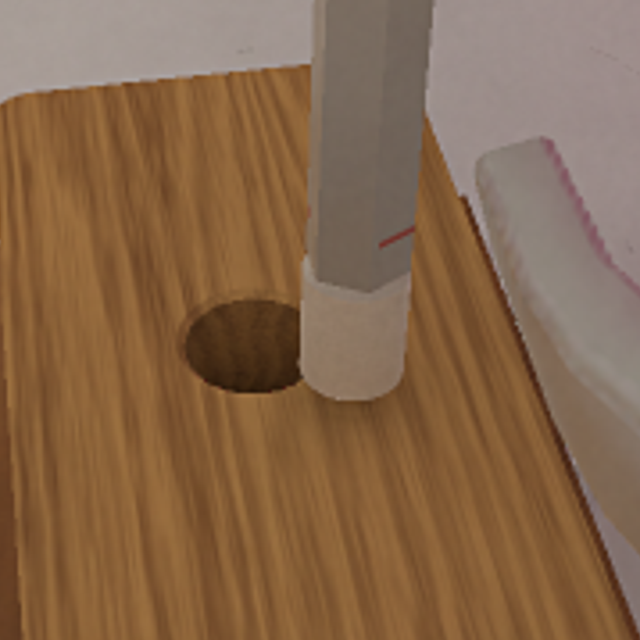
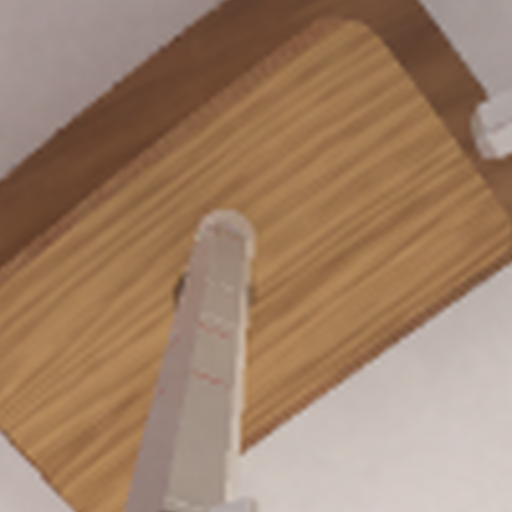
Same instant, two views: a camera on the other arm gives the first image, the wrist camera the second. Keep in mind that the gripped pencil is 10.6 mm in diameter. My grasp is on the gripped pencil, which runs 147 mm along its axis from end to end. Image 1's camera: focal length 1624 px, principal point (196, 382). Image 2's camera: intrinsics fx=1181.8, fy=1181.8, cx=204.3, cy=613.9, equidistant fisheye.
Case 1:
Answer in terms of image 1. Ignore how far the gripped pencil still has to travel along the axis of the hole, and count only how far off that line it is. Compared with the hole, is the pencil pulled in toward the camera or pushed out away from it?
Pulled in
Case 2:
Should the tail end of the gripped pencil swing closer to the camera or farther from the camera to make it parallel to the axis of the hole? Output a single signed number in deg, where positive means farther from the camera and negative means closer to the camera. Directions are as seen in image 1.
-2.9
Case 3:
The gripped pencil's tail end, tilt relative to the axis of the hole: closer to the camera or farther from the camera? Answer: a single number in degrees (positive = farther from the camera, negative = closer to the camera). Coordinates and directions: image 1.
2.9
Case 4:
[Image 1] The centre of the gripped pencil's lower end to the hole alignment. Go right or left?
left
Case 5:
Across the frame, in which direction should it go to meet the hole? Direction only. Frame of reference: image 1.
left
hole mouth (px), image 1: (253, 339)
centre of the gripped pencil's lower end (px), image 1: (350, 373)
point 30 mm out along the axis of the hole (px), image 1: (250, 108)
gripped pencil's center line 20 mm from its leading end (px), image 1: (360, 215)
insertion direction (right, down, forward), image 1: [0.03, 0.71, 0.71]
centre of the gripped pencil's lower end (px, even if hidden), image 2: (225, 235)
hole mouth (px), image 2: (214, 296)
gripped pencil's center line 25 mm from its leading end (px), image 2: (220, 267)
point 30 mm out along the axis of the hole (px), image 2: (215, 342)
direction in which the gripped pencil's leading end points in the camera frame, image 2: [0.05, -0.51, 0.86]
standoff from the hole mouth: 2.6 mm
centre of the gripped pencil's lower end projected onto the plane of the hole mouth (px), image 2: (225, 232)
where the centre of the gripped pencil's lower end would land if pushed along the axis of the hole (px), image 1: (349, 391)
